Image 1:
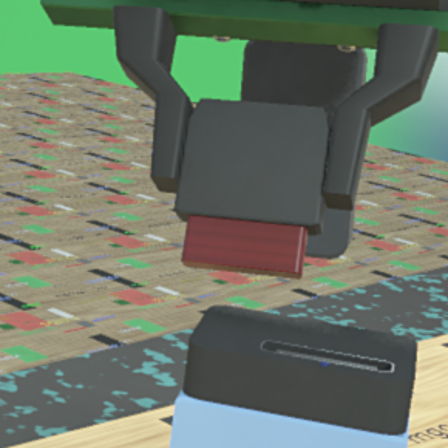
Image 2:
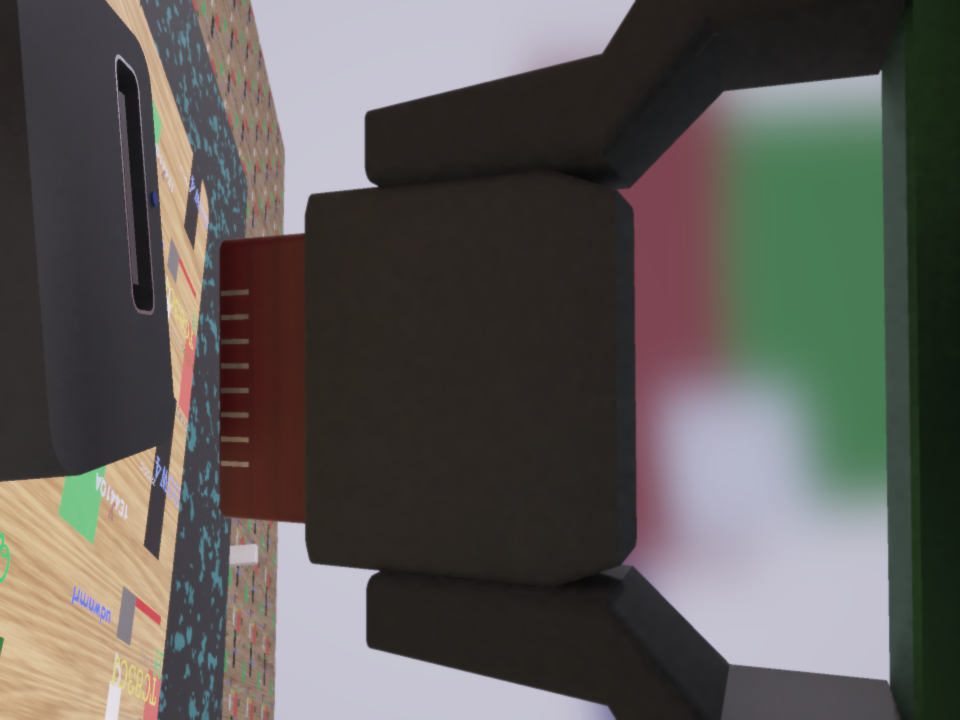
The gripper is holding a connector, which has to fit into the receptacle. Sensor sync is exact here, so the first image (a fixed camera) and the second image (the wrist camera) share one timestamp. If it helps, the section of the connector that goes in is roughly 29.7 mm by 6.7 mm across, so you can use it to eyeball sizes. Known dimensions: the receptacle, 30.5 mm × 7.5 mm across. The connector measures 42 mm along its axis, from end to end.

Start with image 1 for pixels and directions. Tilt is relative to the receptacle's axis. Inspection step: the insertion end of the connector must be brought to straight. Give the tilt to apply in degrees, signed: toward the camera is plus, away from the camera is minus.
-28°
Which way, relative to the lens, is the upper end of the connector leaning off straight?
Away from the lens
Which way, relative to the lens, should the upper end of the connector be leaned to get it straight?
Toward the lens
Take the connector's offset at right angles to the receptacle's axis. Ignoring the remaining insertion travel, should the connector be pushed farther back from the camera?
No.
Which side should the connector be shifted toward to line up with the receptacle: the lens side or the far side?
the lens side
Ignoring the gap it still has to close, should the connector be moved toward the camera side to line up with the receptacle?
Yes
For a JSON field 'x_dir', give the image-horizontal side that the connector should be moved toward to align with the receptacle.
right
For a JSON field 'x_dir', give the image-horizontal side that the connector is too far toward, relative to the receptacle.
left
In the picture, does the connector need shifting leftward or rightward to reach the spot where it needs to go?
It needs shifting rightward.
